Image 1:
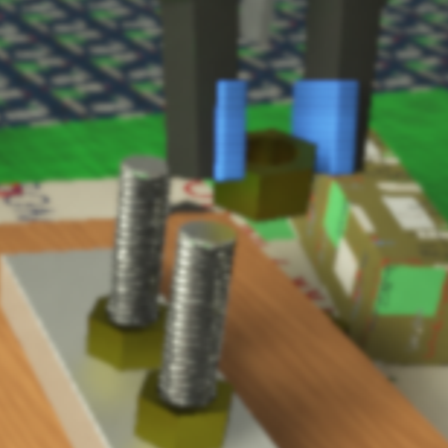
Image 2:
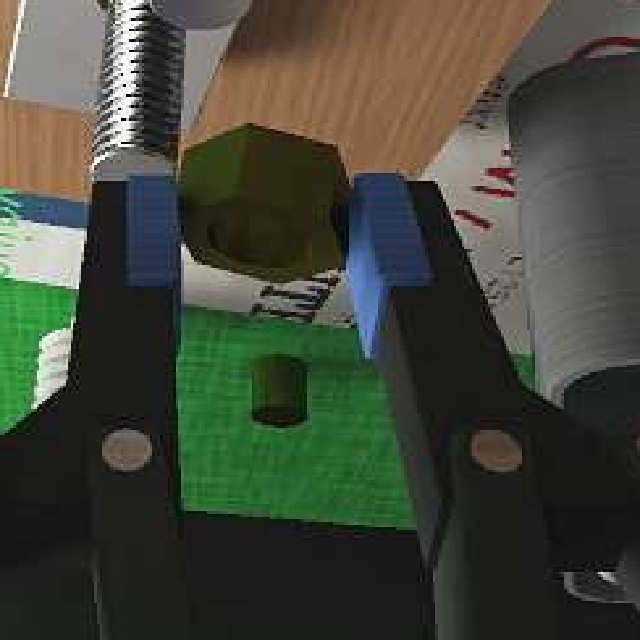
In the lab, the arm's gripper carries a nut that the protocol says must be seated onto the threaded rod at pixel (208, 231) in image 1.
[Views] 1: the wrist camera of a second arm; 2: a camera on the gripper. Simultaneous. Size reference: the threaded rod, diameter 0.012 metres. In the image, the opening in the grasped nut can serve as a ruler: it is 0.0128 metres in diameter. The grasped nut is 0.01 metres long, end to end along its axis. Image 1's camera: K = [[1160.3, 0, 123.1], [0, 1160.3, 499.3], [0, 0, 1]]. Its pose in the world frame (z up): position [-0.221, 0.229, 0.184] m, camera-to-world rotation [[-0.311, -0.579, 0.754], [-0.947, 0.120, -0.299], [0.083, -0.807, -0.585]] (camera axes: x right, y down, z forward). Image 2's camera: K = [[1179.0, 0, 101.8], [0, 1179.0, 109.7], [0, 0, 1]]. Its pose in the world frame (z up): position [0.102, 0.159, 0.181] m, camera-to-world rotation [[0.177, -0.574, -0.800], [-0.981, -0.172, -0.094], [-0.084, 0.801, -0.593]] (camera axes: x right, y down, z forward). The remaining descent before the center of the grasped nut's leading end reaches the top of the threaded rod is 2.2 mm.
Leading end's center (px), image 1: (262, 198)
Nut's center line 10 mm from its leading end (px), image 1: (266, 152)
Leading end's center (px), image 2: (269, 170)
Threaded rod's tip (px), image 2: (133, 176)
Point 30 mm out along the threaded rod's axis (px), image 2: (116, 391)
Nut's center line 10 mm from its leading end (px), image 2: (259, 240)
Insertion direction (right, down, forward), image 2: [0.08, -0.80, 0.59]
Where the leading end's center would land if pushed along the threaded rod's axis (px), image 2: (269, 156)
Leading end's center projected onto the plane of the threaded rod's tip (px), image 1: (261, 208)
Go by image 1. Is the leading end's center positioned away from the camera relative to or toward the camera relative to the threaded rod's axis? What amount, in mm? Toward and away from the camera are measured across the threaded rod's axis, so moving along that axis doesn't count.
Away, 15.5 mm
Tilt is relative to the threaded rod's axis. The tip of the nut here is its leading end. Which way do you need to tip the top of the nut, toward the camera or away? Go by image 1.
away
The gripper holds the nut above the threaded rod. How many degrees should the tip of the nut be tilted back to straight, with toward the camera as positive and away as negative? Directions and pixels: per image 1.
+6.4°
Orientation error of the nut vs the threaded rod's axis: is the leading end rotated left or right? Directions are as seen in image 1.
Right
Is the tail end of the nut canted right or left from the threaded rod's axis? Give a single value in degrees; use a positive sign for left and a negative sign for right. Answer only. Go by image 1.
3.7
